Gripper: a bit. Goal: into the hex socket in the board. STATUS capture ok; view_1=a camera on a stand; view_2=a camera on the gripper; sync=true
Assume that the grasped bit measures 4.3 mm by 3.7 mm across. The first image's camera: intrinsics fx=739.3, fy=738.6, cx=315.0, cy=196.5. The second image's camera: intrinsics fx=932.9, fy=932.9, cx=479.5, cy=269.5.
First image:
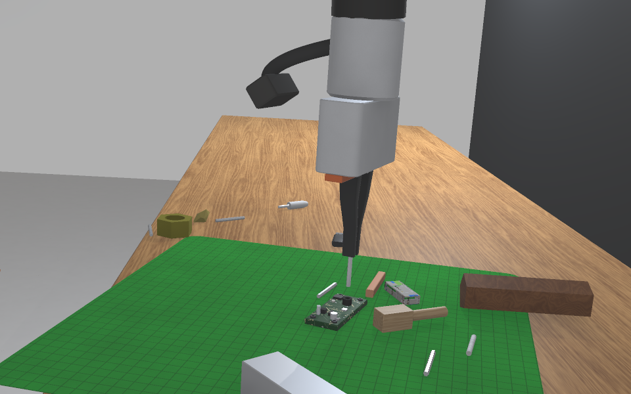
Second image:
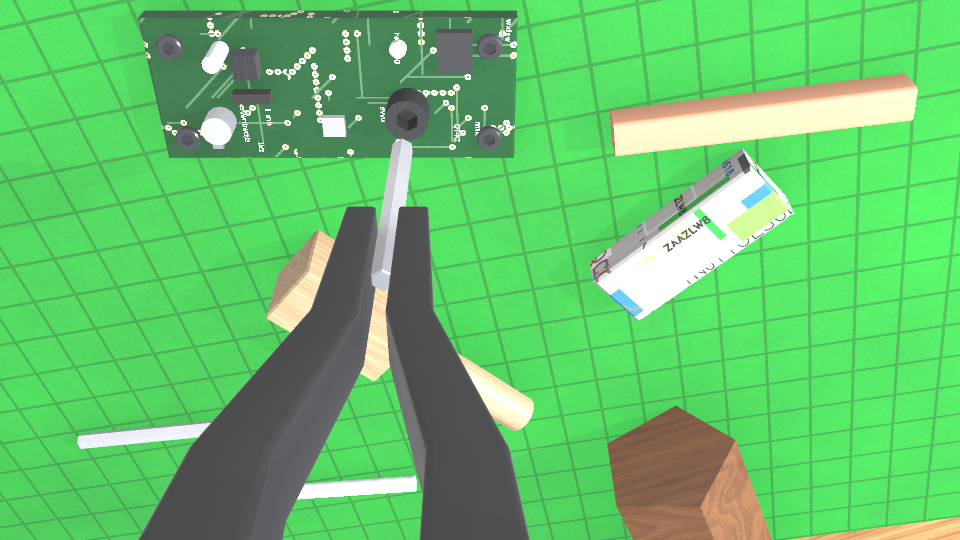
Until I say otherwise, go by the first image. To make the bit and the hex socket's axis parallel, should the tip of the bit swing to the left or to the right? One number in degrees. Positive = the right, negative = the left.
0
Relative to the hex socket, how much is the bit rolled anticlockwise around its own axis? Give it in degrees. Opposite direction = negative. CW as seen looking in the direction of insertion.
0
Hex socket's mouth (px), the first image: [347, 298]
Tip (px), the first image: [348, 286]
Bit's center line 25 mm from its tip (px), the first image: [350, 260]
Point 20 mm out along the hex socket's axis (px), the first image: [348, 277]
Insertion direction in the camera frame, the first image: [-0.06, 0.97, 0.22]
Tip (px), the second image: [402, 147]
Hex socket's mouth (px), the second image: [406, 120]
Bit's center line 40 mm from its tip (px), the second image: [384, 268]
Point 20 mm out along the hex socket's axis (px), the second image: [399, 169]
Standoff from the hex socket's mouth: 11.5 mm
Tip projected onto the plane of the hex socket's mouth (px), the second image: [406, 120]
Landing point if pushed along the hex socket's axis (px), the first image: [347, 298]
